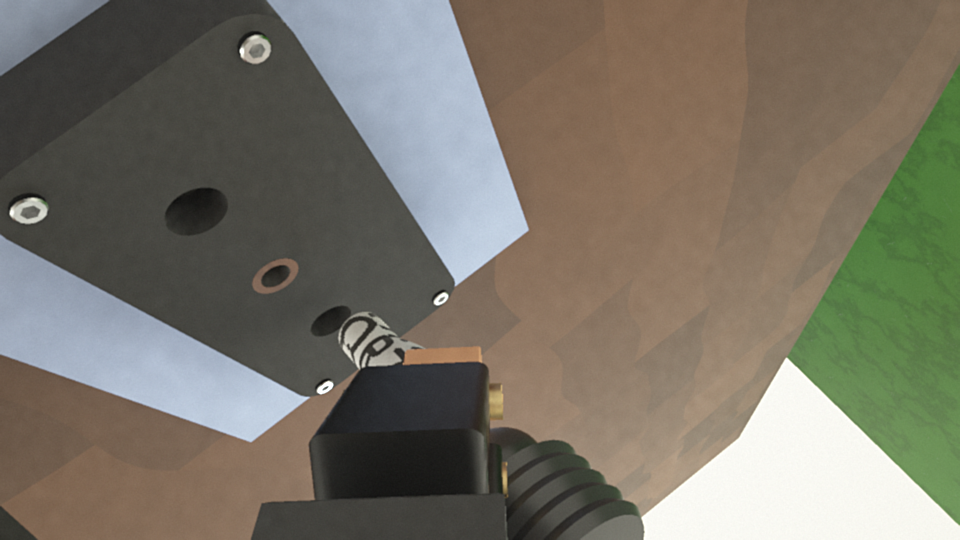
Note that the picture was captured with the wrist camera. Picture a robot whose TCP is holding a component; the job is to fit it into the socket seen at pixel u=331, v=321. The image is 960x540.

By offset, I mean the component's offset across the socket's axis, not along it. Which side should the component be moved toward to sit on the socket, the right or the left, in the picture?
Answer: left

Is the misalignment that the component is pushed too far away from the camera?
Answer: No

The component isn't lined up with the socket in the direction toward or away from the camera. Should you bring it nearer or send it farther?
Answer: Farther

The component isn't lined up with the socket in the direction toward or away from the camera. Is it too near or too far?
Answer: Too near

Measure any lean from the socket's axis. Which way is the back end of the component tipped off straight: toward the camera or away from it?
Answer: The back end is tipped toward the camera.

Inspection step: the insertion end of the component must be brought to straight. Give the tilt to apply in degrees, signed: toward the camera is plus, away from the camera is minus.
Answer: 19°

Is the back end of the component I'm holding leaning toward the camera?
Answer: Yes.
